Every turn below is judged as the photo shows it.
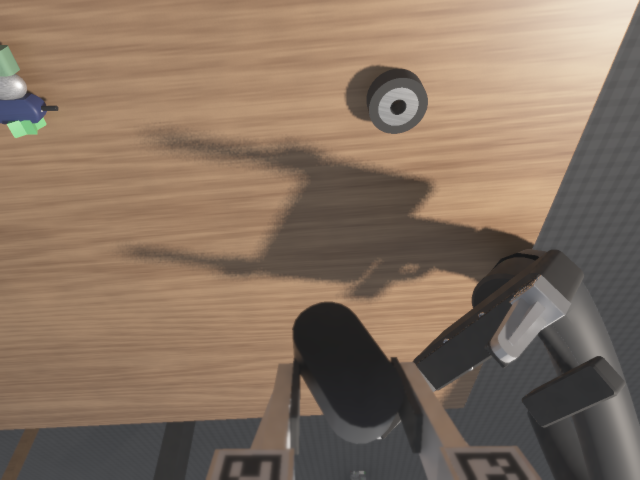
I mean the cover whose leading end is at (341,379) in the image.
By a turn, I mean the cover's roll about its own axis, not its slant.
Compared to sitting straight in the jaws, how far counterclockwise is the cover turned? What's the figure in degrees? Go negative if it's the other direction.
29.5
